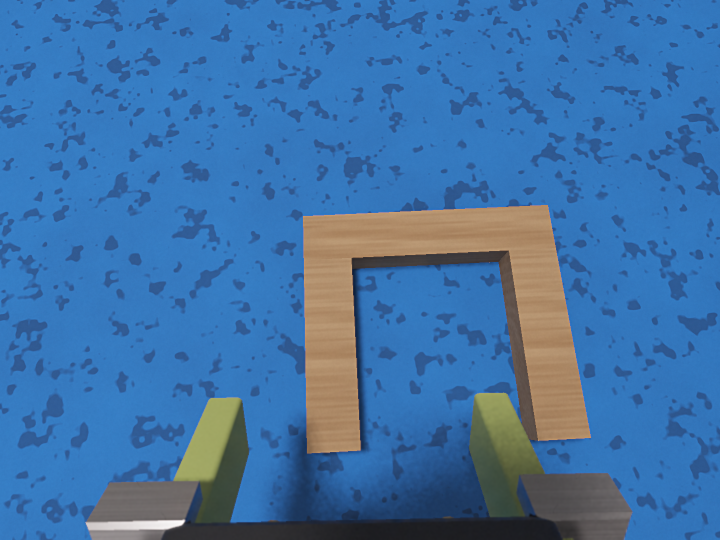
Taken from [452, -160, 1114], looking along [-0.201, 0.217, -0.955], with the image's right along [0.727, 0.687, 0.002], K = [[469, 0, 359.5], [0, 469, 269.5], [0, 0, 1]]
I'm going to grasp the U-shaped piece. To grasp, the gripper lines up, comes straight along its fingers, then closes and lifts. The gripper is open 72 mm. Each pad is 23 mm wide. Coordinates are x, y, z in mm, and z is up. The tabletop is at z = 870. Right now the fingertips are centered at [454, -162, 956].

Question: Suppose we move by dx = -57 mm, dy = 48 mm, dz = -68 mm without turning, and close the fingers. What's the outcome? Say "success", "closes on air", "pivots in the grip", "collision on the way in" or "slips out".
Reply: success

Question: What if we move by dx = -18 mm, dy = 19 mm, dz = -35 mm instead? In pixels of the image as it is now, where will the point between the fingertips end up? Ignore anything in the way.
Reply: [359, 354]

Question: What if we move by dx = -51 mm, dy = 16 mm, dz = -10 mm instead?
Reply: [288, 291]

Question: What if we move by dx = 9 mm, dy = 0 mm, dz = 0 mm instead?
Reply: [380, 445]

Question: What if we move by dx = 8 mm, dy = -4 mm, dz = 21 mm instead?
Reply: [369, 457]
